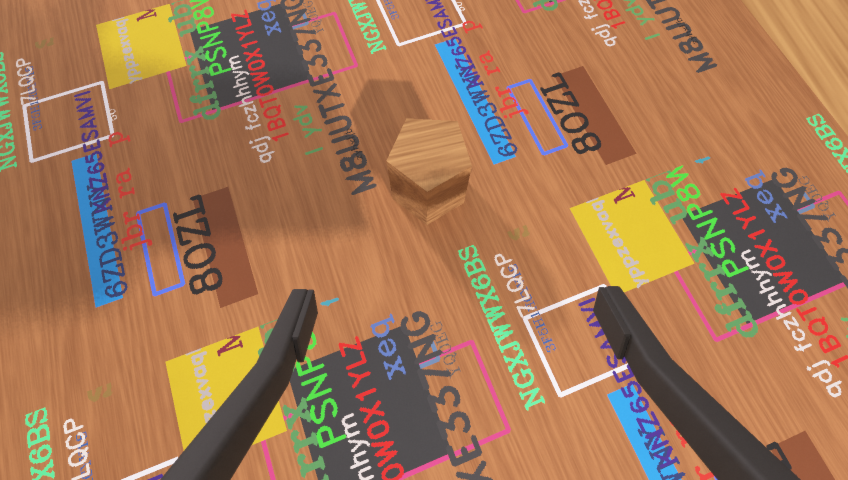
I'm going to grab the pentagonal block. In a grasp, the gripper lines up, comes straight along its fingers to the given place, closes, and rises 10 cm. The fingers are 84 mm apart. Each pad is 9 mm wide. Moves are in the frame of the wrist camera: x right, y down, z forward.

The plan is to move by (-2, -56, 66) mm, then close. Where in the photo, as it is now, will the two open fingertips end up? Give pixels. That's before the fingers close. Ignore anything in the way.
(348, 154) and (535, 153)

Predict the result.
It's held firmly, and lifts cleanly.
